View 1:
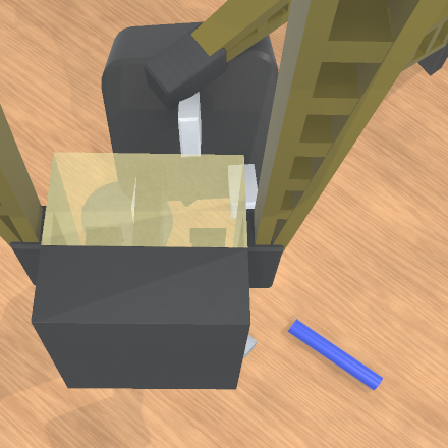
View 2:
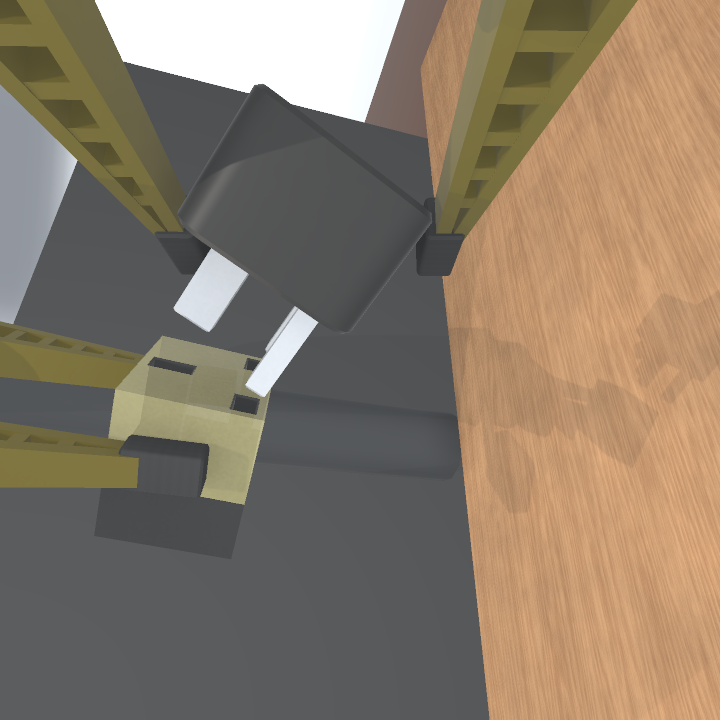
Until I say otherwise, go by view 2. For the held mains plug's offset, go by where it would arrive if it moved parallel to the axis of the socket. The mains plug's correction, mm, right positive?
-2.2 mm
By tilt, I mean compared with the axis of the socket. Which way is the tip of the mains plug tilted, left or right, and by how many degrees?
Left, 20 degrees
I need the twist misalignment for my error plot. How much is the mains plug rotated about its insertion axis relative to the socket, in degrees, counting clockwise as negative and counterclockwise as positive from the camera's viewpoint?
-5°
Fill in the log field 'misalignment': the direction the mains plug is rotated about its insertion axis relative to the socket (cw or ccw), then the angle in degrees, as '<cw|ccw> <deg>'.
cw 5
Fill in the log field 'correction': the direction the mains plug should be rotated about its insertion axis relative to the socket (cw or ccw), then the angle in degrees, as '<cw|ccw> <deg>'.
ccw 5
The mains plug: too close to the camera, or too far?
Too close
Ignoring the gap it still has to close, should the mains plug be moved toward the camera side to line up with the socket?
No
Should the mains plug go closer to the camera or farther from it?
Farther
